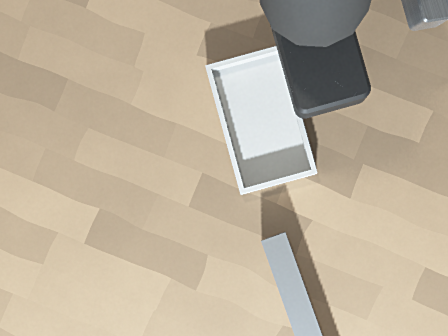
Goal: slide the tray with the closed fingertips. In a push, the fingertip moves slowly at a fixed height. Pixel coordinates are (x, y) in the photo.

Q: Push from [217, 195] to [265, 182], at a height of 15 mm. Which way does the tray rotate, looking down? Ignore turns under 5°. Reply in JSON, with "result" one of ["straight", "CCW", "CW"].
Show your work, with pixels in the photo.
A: In the photo, it goes mostly right.
The center of mass is at [261, 120].
The push's line passes below the center of mass.
Pushing right, below the center of mass, turns it counterclockwise.
Answer: {"result": "CCW"}
